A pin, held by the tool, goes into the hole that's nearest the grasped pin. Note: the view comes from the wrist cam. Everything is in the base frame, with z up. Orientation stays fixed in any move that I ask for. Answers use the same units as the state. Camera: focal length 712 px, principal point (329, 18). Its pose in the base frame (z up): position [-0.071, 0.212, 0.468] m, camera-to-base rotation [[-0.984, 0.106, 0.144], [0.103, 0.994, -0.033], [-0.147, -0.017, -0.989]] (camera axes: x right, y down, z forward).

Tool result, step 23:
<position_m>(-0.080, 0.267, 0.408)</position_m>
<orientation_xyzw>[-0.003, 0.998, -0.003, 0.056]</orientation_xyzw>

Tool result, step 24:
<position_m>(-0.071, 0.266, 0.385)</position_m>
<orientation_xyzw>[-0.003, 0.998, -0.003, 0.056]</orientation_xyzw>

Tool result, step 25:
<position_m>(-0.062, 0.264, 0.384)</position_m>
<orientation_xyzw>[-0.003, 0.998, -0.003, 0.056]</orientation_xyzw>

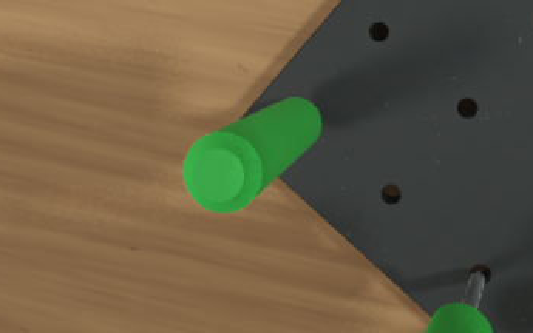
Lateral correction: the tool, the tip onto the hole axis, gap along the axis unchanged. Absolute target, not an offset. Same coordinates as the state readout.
(-0.062, 0.264, 0.384)
